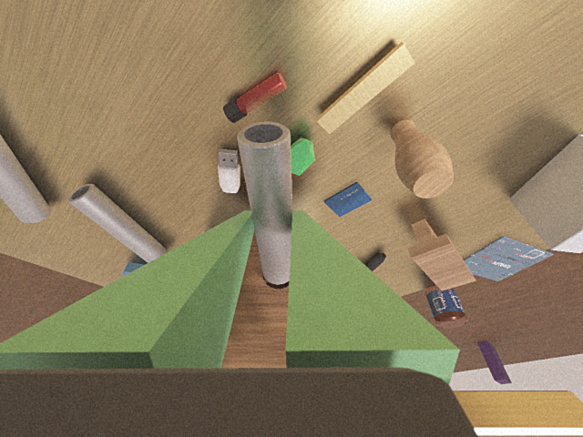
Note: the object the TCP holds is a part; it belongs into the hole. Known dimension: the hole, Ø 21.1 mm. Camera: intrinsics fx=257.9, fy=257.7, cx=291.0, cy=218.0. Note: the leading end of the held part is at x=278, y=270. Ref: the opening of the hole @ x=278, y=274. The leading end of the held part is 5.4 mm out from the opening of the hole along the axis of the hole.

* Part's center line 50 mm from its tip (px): x=272, y=215
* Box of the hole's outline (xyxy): [262, 260, 294, 288]
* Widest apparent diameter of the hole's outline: 32 px
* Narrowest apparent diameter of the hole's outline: 28 px
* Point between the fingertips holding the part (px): x=274, y=216
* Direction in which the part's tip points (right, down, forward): [0.03, 0.70, 0.72]
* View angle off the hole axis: 30°
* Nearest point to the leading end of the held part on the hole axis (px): x=278, y=270
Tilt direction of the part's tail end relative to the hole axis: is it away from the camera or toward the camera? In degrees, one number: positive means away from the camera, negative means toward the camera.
+2
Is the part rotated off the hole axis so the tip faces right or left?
Right
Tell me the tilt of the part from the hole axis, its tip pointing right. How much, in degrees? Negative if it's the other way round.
+3
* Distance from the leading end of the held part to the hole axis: 0.1 mm
